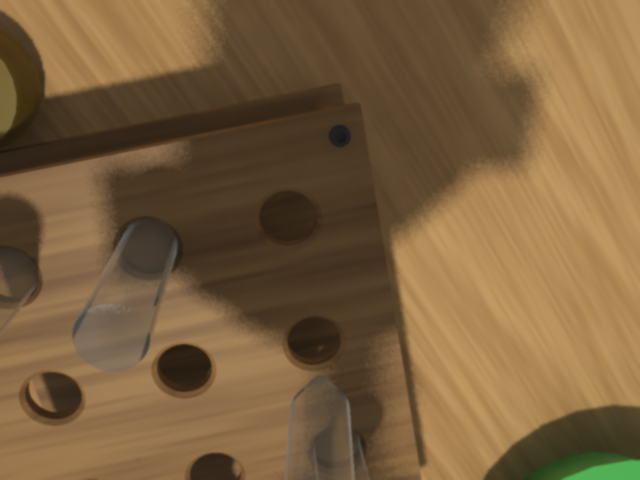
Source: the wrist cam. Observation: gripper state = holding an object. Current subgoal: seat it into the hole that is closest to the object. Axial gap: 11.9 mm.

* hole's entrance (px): (314, 343)
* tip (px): (320, 380)
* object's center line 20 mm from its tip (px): (320, 436)
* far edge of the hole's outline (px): (318, 366)
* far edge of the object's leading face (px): (321, 386)
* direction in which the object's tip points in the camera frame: [0.00, -0.34, 0.94]
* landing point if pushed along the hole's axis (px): (315, 354)
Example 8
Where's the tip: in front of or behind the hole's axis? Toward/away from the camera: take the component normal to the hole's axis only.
behind
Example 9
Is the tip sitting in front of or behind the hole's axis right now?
behind
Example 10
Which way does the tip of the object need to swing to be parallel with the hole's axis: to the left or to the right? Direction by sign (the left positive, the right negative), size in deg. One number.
5
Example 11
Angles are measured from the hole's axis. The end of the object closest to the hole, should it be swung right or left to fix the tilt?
It should be swung left.
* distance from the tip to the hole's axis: 2.9 mm
